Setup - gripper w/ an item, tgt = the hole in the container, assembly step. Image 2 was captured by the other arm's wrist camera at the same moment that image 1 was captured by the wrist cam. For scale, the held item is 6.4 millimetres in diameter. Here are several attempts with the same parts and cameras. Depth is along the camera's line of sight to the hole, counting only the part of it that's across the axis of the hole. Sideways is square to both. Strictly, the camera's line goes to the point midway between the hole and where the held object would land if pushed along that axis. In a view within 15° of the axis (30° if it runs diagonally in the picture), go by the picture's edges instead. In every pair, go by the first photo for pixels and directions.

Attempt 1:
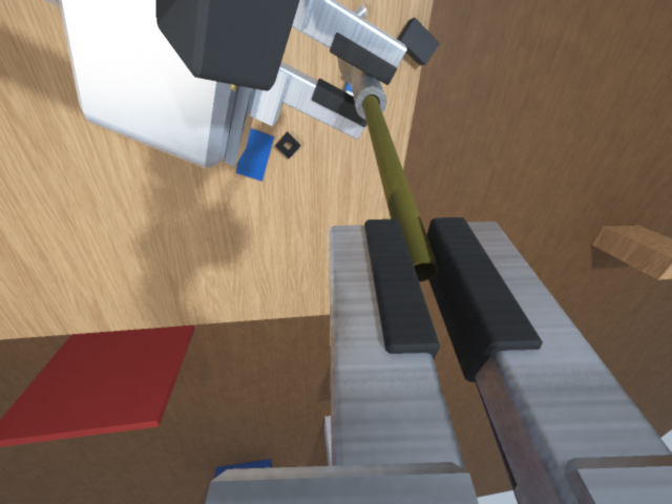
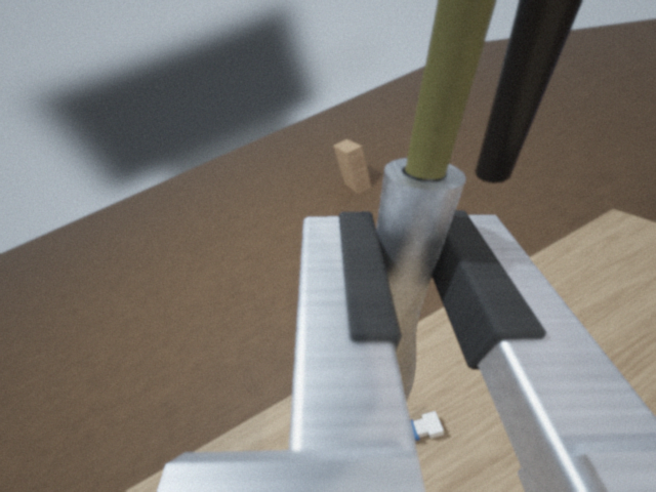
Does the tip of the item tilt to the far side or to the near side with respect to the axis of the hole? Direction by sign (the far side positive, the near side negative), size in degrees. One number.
0
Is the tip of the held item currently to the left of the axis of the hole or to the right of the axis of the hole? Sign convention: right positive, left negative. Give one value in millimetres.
-0.3
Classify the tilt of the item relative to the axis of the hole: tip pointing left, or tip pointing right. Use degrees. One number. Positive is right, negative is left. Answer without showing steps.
0

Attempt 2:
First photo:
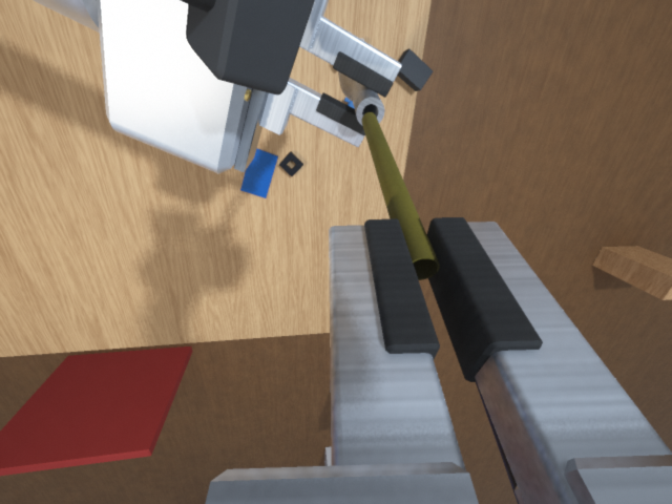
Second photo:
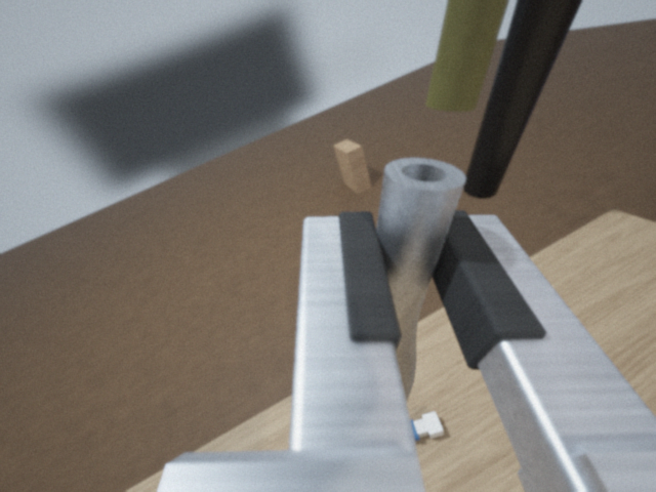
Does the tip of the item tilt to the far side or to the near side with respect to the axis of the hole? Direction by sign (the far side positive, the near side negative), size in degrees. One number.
0
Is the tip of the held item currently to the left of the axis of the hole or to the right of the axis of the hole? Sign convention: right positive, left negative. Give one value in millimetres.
-1.6
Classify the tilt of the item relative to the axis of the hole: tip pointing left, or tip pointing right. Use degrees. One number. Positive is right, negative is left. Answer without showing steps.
0

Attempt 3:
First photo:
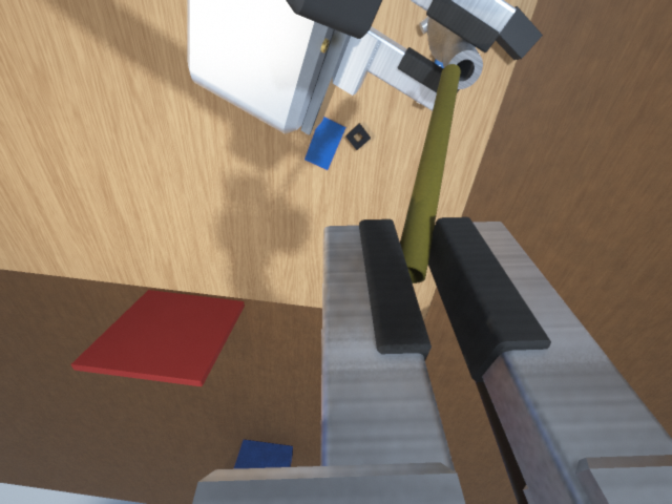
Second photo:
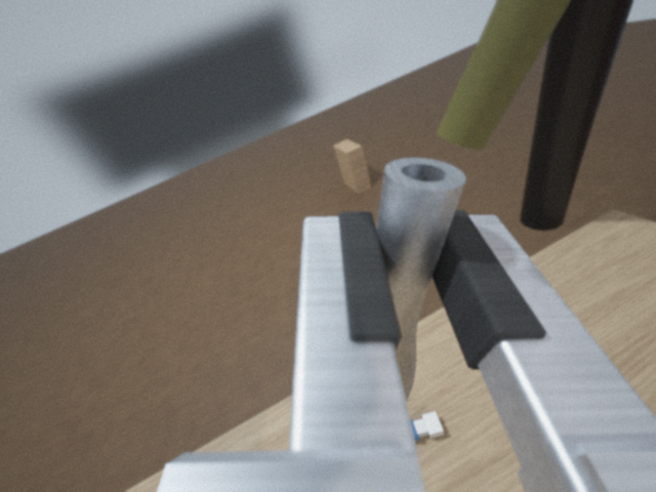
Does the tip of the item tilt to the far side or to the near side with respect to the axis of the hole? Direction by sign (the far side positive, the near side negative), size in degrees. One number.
-4
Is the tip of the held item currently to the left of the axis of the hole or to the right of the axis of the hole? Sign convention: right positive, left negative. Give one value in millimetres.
-4.2
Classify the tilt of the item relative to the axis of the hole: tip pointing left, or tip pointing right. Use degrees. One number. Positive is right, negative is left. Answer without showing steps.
11

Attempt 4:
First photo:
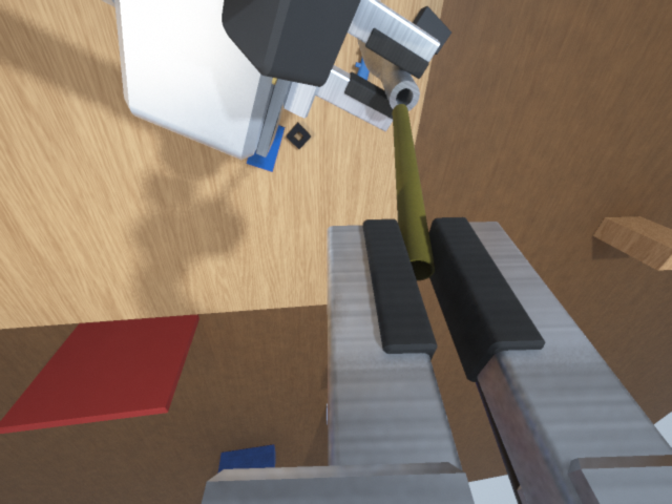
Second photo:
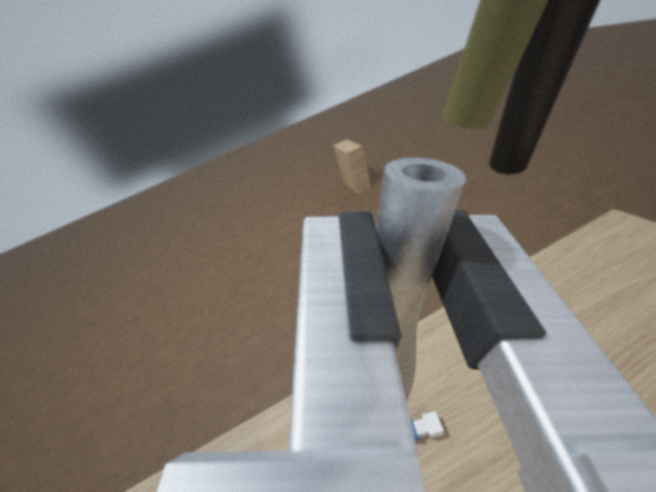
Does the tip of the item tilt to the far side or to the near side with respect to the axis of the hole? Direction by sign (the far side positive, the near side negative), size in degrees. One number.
8
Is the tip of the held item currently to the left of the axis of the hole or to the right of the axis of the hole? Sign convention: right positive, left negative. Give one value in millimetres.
-3.9
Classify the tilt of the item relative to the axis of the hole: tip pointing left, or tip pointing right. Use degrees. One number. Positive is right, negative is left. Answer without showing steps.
5

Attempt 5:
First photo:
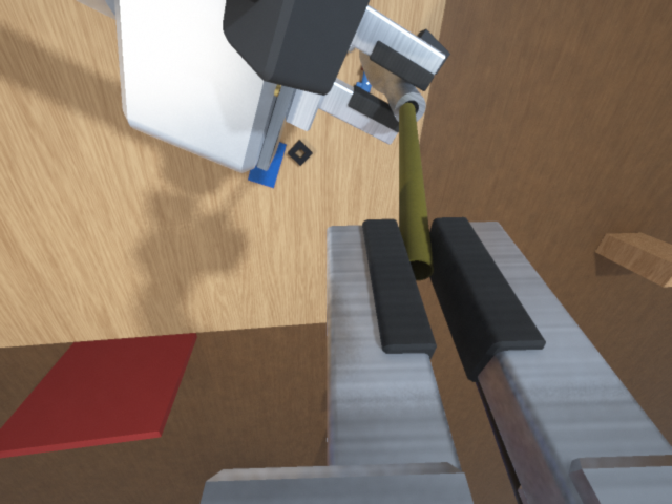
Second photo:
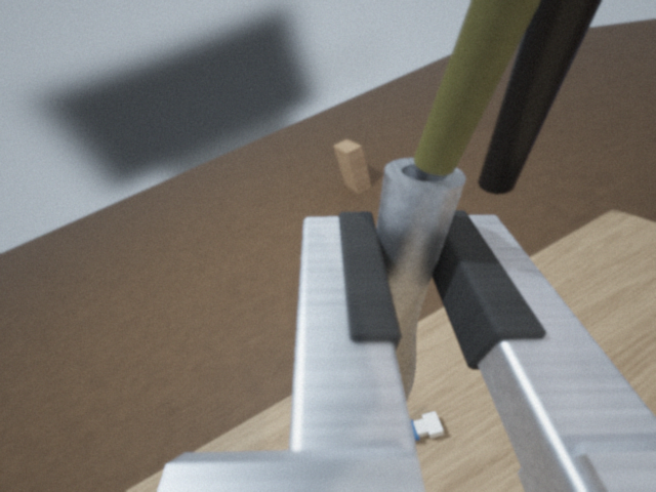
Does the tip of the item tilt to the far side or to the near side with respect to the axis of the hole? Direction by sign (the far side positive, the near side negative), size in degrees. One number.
7
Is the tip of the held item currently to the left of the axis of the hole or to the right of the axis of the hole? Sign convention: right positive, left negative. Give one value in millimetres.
-1.3
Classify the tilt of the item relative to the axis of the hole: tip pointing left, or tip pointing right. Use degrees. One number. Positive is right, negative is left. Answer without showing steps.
8

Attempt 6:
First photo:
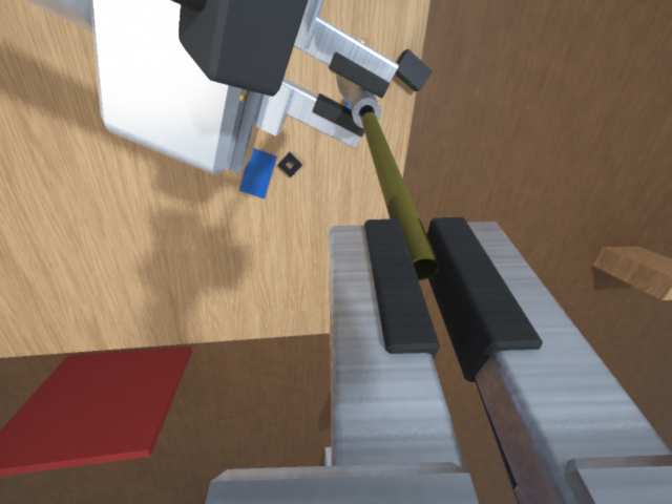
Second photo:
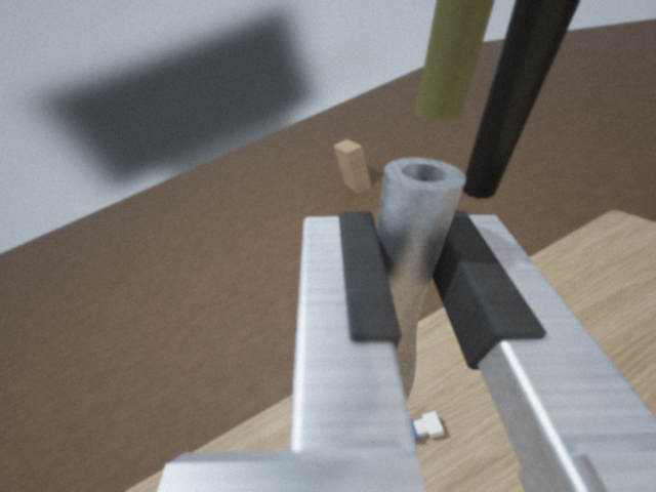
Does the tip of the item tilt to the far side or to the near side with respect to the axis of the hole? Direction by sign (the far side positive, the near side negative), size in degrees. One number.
0
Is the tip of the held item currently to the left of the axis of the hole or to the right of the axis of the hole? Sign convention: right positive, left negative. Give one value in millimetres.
0.0
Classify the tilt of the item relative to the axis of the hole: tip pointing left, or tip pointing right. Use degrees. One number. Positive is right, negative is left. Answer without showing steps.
0
